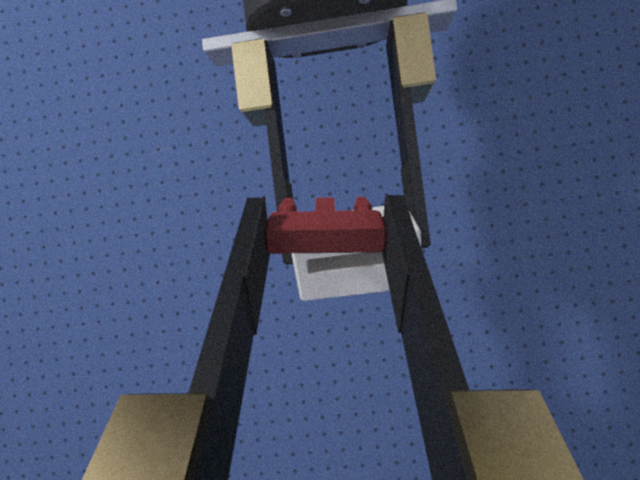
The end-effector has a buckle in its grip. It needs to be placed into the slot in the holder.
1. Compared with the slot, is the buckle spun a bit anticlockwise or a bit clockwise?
clockwise
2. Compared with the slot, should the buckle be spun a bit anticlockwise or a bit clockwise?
anticlockwise
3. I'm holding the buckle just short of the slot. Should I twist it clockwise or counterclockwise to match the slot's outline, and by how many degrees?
Counterclockwise, 7 degrees.
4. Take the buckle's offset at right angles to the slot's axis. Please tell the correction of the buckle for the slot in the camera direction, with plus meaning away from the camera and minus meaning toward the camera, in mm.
+27.8 mm
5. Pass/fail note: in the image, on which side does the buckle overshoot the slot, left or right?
Left
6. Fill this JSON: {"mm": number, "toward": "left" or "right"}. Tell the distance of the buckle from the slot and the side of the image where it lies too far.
{"mm": 7.2, "toward": "left"}
